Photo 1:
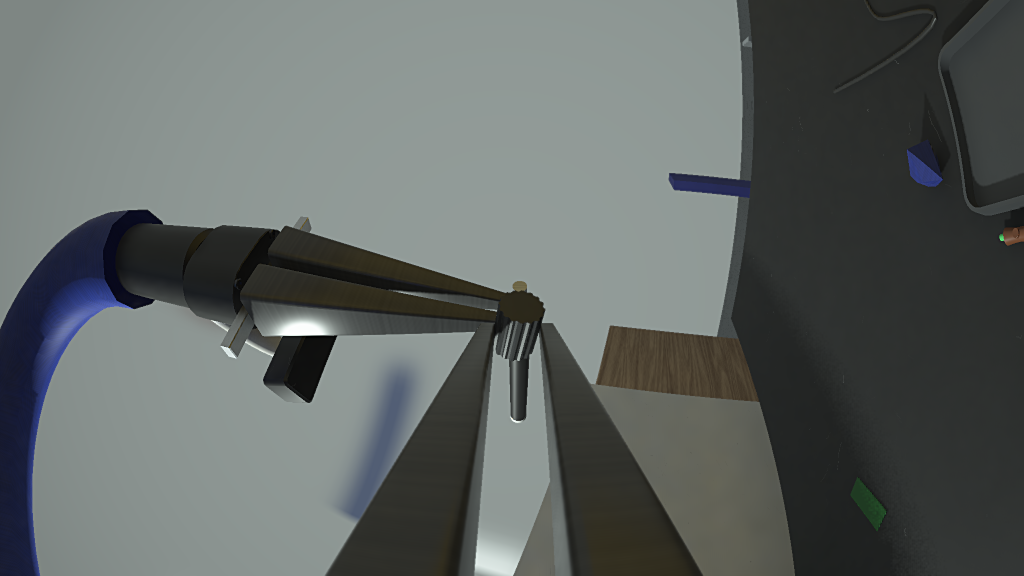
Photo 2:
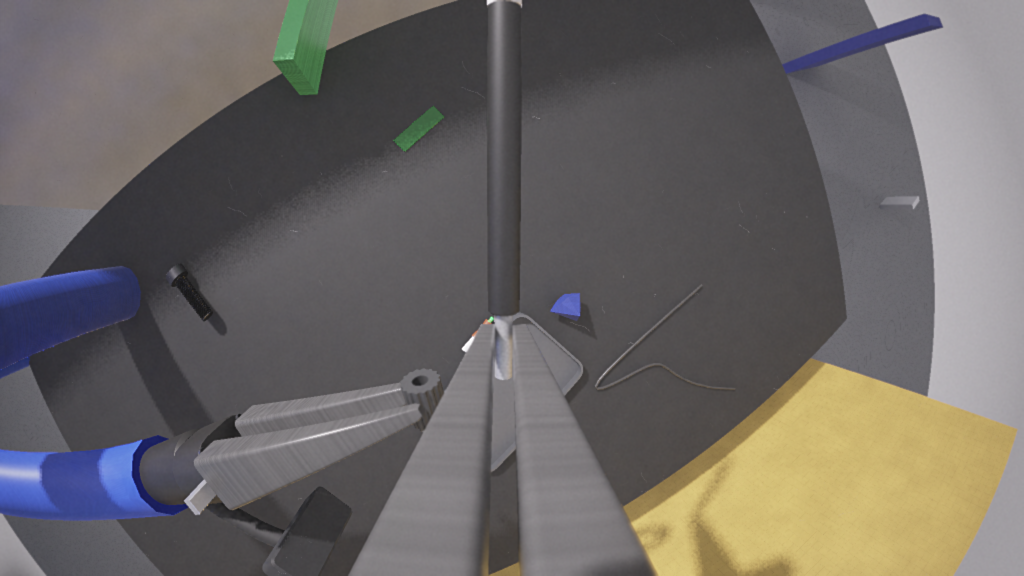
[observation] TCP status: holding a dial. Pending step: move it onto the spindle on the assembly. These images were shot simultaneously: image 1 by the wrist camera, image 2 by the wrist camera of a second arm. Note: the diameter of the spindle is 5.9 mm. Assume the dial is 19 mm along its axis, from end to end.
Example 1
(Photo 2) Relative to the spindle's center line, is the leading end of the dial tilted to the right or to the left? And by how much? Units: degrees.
7 degrees left
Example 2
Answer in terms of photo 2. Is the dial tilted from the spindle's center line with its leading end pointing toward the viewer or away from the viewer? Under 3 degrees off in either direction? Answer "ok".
Toward
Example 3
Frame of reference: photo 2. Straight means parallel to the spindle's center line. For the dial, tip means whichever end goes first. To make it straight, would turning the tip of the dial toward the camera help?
No
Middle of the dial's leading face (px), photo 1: (512, 344)
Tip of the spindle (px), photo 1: (519, 286)
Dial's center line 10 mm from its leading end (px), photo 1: (517, 324)
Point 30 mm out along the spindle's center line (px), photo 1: (520, 226)
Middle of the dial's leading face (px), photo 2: (419, 380)
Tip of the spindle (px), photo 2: (503, 375)
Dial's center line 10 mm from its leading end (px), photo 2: (426, 401)
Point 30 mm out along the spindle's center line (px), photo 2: (503, 443)
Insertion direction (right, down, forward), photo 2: [0.00, -0.96, -0.28]
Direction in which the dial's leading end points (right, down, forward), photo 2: [-0.10, -0.90, -0.42]
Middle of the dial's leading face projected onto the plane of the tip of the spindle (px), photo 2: (419, 374)
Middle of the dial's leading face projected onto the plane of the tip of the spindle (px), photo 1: (512, 348)
